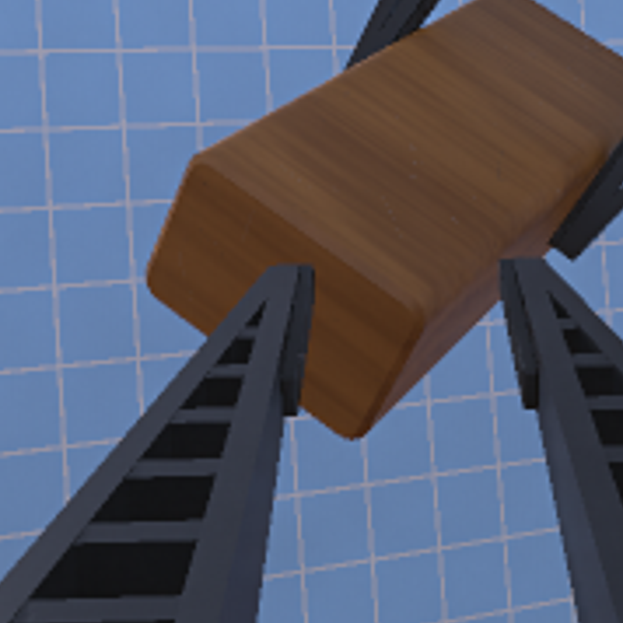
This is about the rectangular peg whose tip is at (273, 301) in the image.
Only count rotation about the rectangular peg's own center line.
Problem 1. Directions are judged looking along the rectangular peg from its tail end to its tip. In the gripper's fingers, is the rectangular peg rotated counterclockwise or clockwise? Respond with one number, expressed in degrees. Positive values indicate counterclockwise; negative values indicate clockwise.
-2.7
